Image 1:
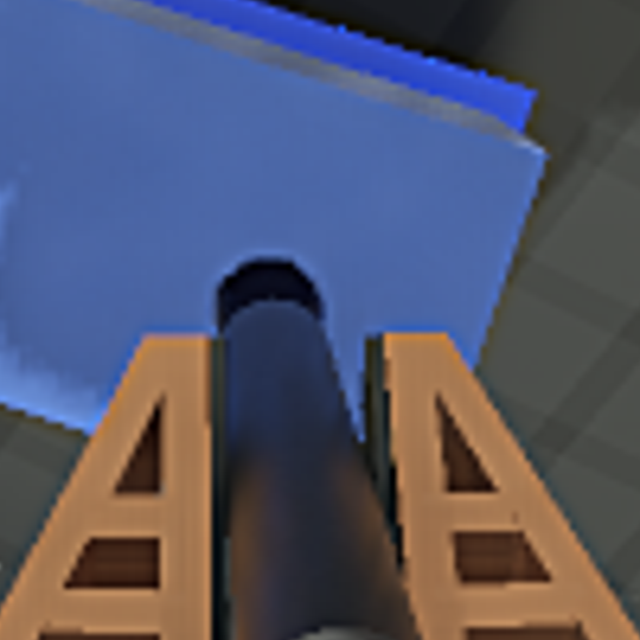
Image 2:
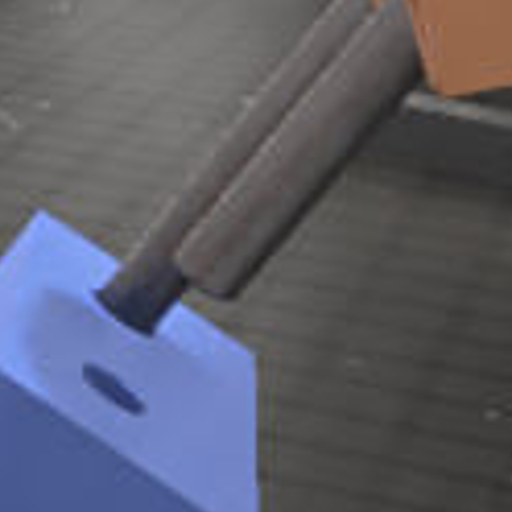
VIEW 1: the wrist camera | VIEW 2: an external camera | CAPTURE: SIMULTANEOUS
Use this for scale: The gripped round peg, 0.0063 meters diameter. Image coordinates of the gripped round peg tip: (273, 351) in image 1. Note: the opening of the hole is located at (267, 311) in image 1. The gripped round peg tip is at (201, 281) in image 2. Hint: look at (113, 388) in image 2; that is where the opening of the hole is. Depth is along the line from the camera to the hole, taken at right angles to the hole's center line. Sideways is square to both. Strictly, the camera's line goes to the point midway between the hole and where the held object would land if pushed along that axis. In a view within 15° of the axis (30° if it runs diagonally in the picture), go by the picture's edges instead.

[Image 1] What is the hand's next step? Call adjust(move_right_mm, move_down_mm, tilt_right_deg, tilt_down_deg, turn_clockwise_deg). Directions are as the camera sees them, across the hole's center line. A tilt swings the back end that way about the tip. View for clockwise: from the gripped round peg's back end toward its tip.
adjust(0.0, -0.1, 0, 0, 0)

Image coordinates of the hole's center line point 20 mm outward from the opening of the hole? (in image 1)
(279, 375)

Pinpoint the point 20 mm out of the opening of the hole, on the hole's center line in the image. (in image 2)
(257, 216)

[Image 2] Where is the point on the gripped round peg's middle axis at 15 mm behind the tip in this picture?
(314, 145)

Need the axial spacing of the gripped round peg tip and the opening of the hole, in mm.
12.6

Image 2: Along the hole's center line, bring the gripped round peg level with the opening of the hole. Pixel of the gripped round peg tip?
(112, 387)

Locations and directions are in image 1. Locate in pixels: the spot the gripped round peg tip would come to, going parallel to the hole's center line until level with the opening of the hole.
(266, 313)
